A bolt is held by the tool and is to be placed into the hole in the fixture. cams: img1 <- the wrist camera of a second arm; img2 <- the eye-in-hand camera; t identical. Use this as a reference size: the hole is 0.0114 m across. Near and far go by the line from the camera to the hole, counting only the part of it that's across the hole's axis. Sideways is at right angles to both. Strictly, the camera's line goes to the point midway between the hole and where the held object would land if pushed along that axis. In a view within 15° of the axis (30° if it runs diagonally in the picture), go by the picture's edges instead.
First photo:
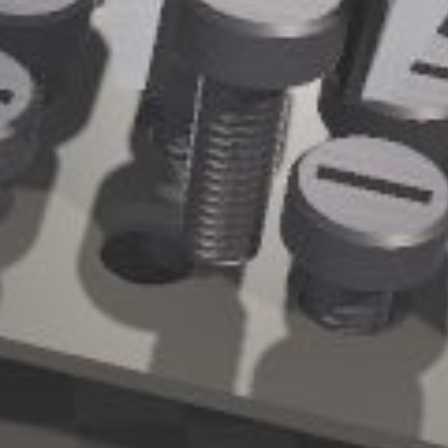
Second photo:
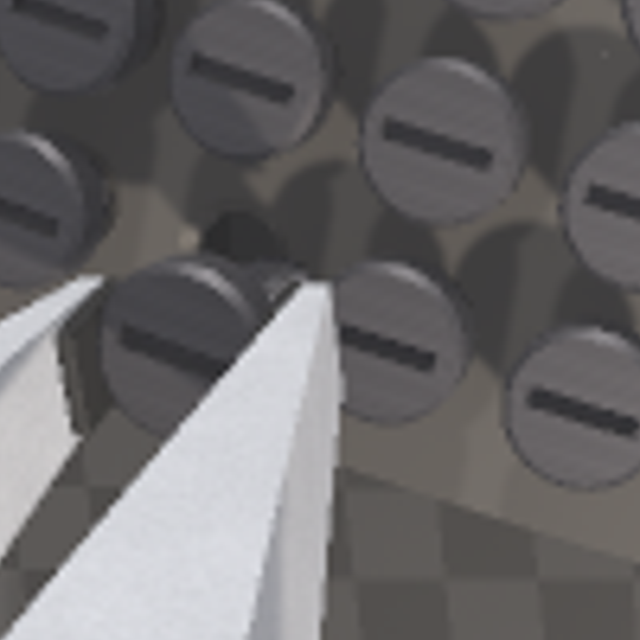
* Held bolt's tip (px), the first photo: (218, 240)
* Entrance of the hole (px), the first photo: (148, 243)
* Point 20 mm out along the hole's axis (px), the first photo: (167, 105)
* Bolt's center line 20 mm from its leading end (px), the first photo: (242, 100)
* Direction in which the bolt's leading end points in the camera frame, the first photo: [-0.13, 0.72, 0.68]
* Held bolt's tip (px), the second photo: (281, 294)
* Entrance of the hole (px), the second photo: (234, 257)
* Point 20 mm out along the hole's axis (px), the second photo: (176, 284)
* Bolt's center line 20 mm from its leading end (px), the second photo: (227, 325)
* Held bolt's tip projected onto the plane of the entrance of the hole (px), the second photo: (291, 288)
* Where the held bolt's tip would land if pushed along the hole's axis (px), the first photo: (214, 267)
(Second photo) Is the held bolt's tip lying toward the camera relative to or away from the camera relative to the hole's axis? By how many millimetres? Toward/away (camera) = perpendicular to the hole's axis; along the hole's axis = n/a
5 mm toward
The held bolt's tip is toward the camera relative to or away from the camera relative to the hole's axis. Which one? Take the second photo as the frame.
Toward
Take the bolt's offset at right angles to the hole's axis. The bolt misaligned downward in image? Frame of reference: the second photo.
Yes
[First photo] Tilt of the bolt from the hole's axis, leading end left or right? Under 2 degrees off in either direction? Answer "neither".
neither
